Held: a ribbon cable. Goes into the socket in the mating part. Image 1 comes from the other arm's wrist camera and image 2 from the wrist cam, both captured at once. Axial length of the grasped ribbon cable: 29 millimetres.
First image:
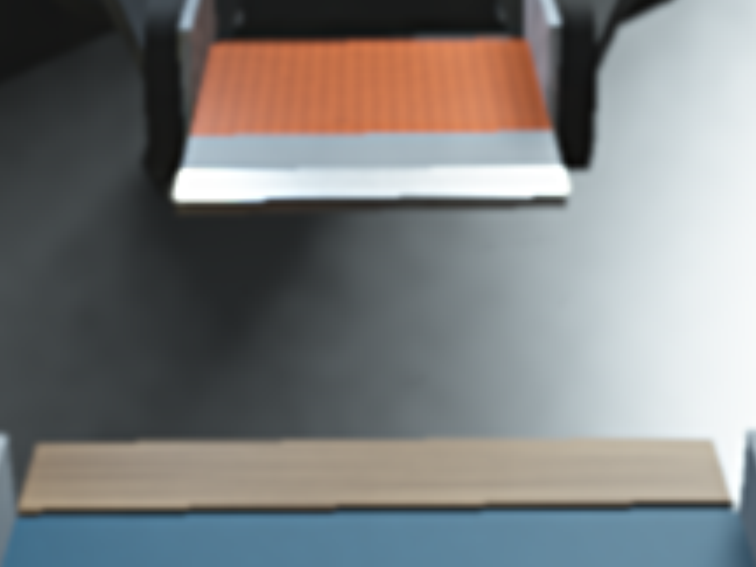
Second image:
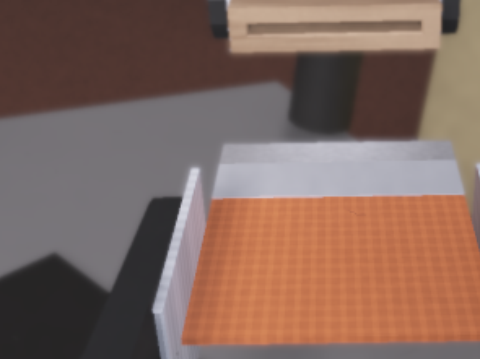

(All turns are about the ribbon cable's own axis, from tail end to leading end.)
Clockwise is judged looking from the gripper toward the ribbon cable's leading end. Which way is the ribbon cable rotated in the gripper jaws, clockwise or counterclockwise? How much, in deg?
0°
